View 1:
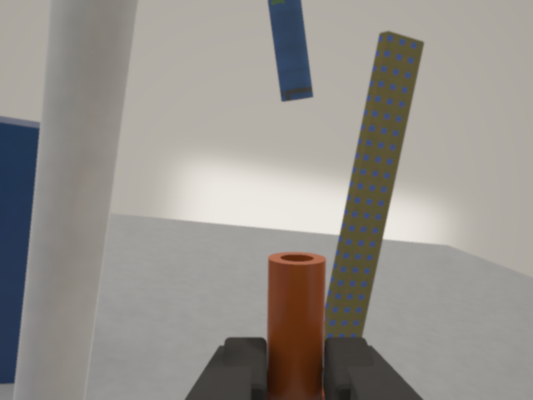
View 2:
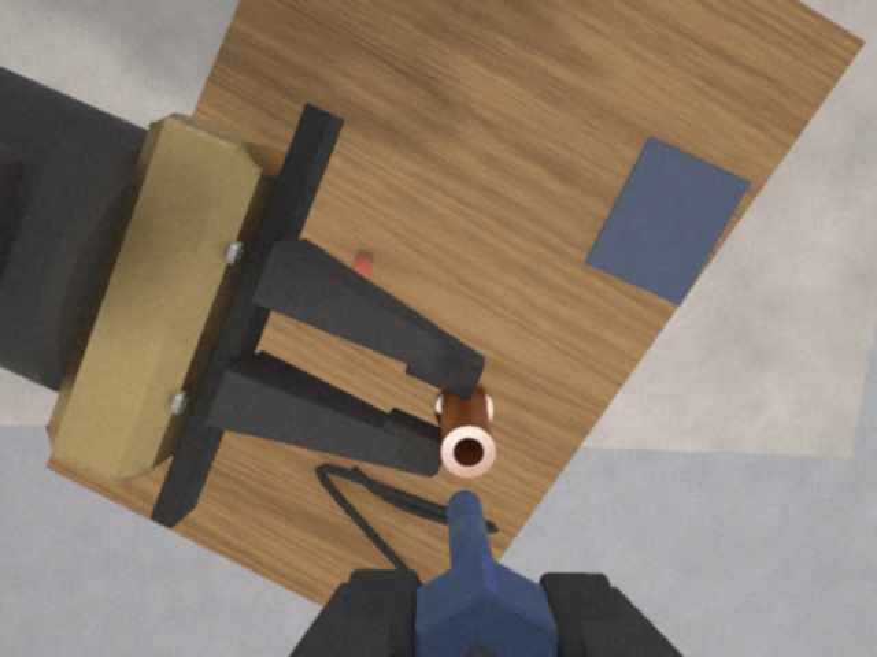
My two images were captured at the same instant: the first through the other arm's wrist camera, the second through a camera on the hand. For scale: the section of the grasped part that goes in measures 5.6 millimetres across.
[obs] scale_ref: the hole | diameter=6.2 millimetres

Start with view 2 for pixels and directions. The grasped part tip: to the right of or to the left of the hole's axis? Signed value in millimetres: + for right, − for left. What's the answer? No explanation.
-2
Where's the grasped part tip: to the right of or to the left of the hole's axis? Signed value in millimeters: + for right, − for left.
-2
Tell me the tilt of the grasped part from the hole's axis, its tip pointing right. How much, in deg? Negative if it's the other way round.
-1
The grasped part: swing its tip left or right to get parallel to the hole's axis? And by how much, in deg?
1° right
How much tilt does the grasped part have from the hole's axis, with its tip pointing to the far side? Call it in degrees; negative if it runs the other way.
10
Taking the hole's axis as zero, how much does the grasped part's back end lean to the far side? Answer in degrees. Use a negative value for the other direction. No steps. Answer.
-10
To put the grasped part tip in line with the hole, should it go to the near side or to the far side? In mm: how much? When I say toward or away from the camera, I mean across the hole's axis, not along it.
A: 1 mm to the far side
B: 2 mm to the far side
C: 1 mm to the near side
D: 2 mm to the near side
B
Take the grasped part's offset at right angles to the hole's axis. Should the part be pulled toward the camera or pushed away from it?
pushed
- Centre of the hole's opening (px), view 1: [296, 257]
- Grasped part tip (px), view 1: [297, 99]
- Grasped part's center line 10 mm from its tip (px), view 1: [289, 40]
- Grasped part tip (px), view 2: [464, 507]
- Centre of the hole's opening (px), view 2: [468, 452]
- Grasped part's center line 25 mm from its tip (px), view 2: [471, 557]
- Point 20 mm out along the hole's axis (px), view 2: [472, 493]
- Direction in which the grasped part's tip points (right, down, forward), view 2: [0.00, -0.04, 1.00]
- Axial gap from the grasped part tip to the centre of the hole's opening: 29 mm
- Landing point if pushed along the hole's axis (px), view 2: [459, 445]
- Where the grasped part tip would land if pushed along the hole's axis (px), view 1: [294, 260]
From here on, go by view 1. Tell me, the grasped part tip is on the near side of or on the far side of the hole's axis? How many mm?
2 mm to the near side
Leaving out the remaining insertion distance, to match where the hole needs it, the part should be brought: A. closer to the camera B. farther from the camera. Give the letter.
B
